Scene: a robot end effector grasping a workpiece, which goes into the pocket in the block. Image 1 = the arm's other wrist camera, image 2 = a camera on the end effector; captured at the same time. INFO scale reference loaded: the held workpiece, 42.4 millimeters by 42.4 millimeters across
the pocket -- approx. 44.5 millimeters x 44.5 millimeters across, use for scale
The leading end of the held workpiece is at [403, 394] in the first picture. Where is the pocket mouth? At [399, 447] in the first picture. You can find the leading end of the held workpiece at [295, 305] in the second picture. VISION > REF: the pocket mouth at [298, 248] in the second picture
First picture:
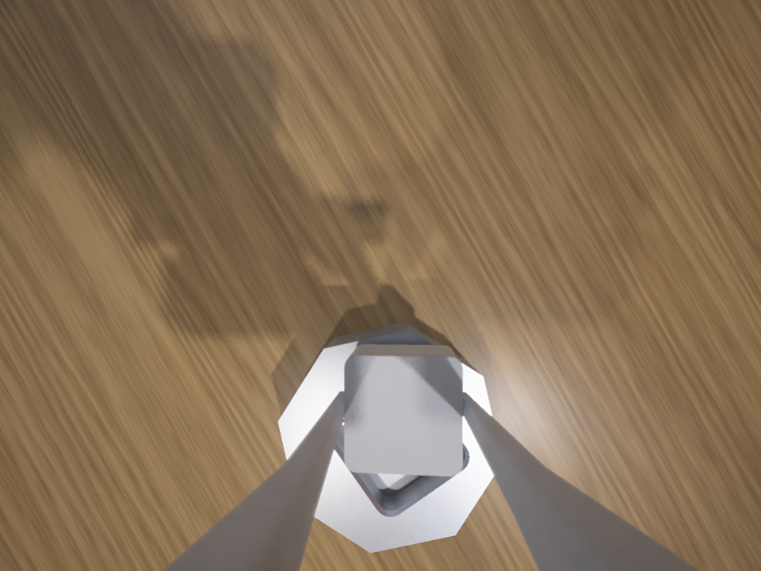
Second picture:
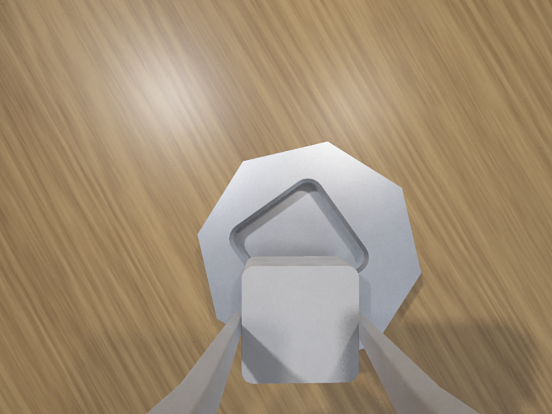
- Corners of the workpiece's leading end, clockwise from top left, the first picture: [353, 344], [454, 345], [454, 446], [353, 442]
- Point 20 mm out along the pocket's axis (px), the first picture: [400, 472]
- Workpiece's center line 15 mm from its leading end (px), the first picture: [403, 407]
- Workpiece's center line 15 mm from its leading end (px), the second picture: [298, 317]
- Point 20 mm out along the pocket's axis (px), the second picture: [300, 254]
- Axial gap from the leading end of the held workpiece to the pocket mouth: 0.004 m
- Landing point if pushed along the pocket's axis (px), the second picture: [294, 303]
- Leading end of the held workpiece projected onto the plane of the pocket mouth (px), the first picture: [403, 391]

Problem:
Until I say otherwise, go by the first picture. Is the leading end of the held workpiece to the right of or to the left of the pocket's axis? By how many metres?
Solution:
0.004 m right

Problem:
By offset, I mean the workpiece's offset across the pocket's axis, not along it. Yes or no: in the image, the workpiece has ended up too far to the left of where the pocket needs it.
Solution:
No

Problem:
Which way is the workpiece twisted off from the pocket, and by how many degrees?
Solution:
Clockwise, 35°

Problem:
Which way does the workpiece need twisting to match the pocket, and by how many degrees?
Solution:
Counterclockwise, 35°

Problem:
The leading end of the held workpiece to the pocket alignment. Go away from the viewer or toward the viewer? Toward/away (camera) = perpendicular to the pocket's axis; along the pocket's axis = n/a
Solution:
Away
